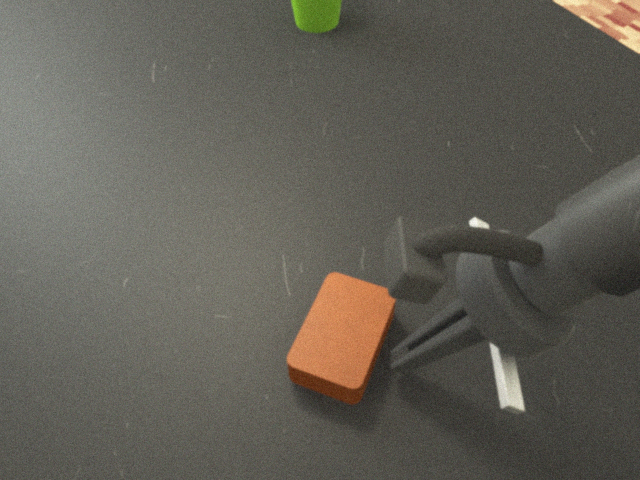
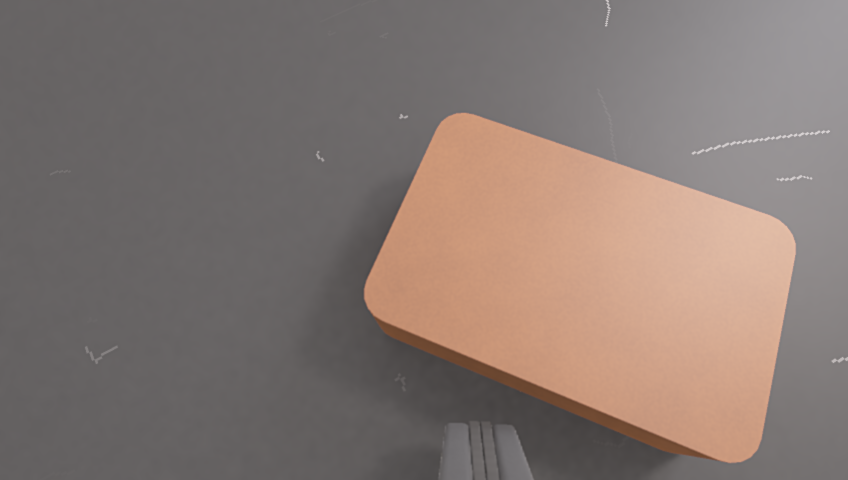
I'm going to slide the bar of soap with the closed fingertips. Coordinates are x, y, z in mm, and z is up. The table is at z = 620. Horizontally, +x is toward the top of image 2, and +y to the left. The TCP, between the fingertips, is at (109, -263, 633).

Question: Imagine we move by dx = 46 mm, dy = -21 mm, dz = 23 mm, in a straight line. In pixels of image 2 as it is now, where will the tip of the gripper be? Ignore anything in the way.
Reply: (580, 218)

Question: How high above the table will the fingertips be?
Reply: 36 mm

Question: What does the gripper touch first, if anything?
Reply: The bar of soap

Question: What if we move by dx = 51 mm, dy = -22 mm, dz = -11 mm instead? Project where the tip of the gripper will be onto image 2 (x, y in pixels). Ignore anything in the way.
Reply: (546, 246)
